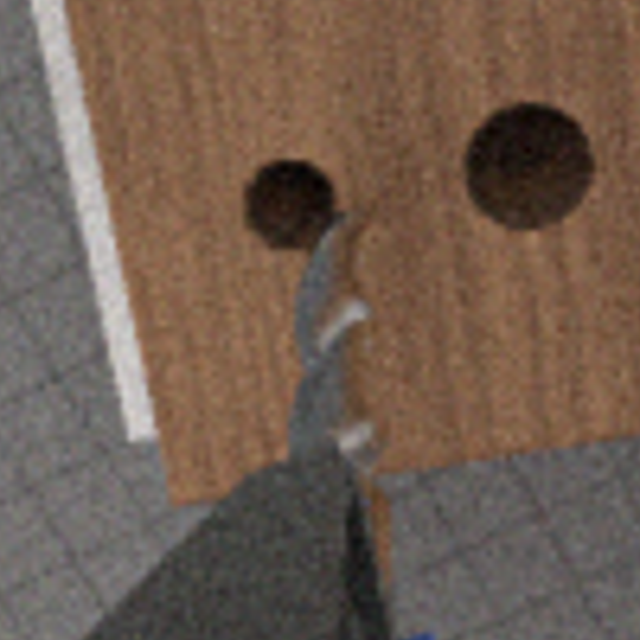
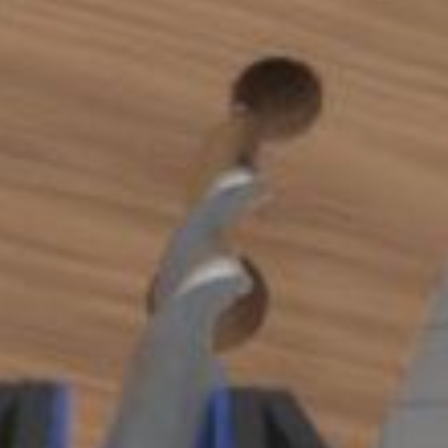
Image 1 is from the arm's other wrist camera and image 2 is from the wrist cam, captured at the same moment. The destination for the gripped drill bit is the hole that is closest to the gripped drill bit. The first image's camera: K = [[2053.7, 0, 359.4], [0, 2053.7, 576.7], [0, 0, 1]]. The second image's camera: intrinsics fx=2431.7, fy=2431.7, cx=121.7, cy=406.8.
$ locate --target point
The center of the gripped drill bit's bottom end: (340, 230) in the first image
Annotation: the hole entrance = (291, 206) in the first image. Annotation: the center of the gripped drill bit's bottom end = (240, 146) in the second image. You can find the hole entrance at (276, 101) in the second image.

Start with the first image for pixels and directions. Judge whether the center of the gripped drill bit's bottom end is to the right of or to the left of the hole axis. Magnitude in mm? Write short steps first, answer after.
Leading end at (340, 230), hole at (291, 206)
Gap along the axis ≈ 1.9 mm
Pushed straight in, it lands at (340, 222)
Its miss has a component of 49.8 px to the right
Scale that way ≈ 14.15 px/mm
Offset = 49.8 / 14.15 = 3.5 mm
Answer: 3.5 mm right

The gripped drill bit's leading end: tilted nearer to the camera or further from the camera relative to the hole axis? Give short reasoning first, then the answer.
Leading end at (340, 230)
20 mm back along its center line: (339, 366)
If it were straight, that would be at (341, 319)
The difference has a component of 48.6 px further from the camera
At about 15.49 px/mm, that's 48.6 / 15.49 = 3.1 mm
Its tail end leans asin(3.1 / 20) = 9° that way, so its leading end points nearer to the camera
Answer: Nearer

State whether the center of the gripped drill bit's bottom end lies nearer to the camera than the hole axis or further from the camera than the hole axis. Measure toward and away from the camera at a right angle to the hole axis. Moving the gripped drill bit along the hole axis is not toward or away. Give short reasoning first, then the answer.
The first image: leading end at (340, 230), hole at (291, 206)
The second image: leading end at (240, 146), hole at (276, 101)
Let g be the gap along the axis, d the offset away from the first image's camera, and s the offset to the right in the first image
s ≈ 3.5 mm
In the first image it looks 1.4 mm out along the axis: 0.26 g + 0.96 d - 0.04 s = 1.4
In the second image it looks 2.8 mm out along the axis: 0.41 g - 0.53 d + 0.74 s = 2.8
Solving: g = 1.9 mm, d = 1.1 mm
Answer: Further
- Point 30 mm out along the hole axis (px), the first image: (280, 343)
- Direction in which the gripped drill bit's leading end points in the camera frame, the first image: [-0.01, -0.56, 0.83]
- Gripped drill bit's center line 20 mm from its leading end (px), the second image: (209, 259)
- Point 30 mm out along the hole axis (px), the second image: (303, 306)
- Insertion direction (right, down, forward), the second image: [0.00, -0.52, 0.85]
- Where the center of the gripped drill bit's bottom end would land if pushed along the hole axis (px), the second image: (239, 134)

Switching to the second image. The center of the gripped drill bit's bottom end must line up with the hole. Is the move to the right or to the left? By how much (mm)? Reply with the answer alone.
2.9 mm right

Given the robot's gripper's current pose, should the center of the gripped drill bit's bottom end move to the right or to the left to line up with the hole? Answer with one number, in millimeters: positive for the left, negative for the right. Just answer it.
-2.9
